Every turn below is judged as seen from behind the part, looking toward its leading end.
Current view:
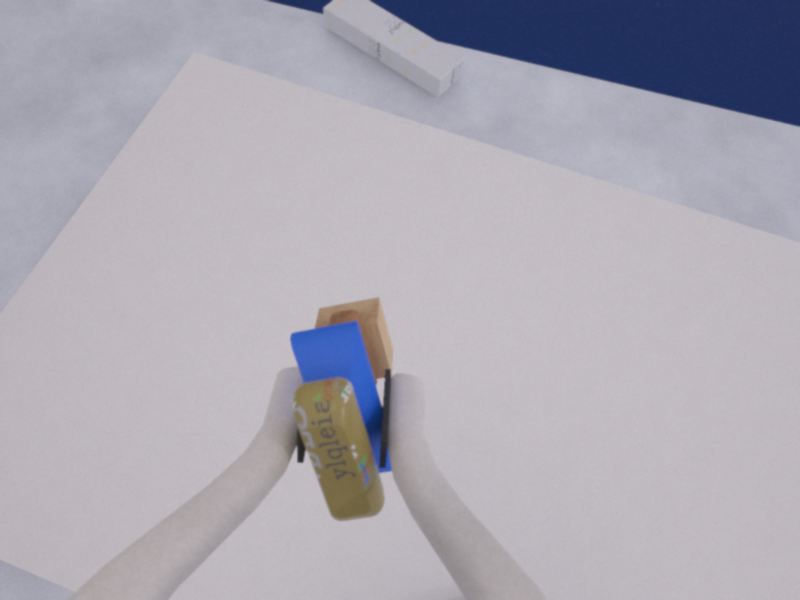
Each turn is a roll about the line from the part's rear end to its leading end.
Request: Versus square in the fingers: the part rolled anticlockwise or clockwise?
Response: anticlockwise

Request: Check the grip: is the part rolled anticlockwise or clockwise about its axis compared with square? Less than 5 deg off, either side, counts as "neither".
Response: anticlockwise
